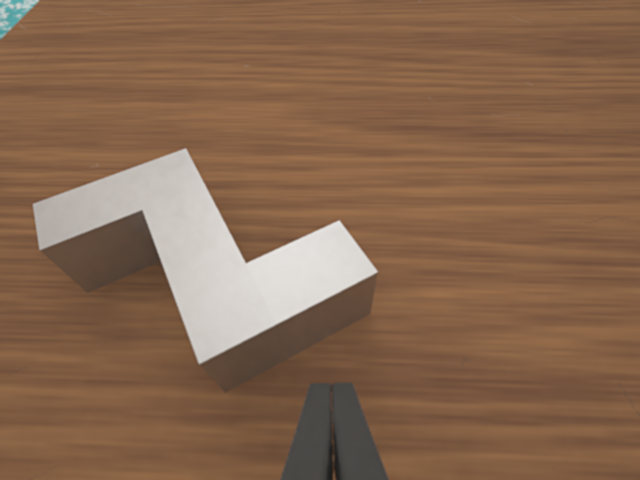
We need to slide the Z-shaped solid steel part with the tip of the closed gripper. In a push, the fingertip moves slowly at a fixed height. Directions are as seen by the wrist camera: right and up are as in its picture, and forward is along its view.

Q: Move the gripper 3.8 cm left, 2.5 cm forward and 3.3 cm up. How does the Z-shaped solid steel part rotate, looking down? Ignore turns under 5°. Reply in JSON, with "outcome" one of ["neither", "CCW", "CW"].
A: {"outcome": "neither"}
